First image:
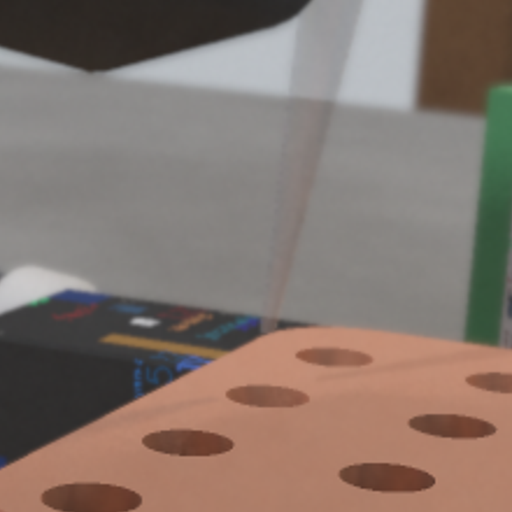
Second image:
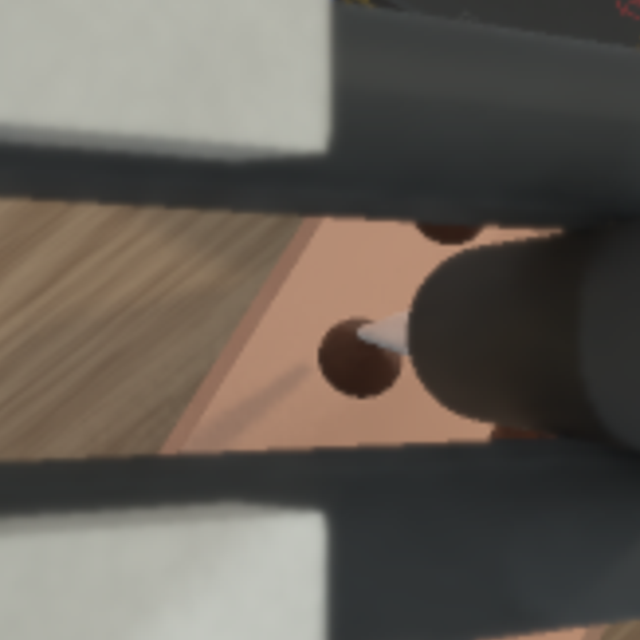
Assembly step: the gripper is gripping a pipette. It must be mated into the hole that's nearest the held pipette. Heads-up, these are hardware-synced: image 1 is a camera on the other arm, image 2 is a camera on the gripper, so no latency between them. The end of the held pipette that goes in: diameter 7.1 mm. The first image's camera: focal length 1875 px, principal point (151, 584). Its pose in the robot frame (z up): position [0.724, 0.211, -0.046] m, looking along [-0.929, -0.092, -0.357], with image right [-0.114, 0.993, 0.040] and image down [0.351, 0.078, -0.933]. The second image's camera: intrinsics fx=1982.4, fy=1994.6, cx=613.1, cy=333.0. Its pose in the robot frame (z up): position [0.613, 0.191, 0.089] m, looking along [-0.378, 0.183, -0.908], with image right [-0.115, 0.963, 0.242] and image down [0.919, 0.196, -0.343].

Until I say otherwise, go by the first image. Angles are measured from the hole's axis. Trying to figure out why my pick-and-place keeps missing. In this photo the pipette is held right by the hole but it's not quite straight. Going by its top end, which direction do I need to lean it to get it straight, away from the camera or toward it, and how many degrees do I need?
Away from the camera, 19°
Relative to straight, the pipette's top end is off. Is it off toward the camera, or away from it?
toward
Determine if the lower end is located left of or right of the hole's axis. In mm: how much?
0.4 mm left
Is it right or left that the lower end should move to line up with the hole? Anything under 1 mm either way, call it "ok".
ok
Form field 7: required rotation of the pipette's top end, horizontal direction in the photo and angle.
Left, 6°
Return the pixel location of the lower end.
(267, 330)
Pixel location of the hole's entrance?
(267, 396)
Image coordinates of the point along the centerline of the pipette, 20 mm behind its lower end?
(303, 144)
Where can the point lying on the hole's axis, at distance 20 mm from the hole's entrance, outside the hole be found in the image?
(280, 191)
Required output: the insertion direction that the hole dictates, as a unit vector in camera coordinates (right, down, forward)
[-0.04, 0.93, 0.36]
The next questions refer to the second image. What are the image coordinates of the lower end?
(364, 332)
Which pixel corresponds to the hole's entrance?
(360, 357)
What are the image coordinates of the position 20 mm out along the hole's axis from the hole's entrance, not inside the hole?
(389, 282)
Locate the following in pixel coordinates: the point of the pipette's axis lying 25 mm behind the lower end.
(421, 333)
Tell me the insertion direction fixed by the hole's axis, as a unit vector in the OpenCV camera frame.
[-0.24, 0.34, 0.91]
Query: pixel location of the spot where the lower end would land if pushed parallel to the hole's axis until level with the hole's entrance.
(356, 355)
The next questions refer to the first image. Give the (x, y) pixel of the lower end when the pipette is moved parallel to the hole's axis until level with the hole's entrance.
(263, 395)
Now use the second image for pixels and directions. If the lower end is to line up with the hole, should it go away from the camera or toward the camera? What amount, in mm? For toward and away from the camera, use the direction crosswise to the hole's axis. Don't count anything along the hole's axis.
0.1 mm toward
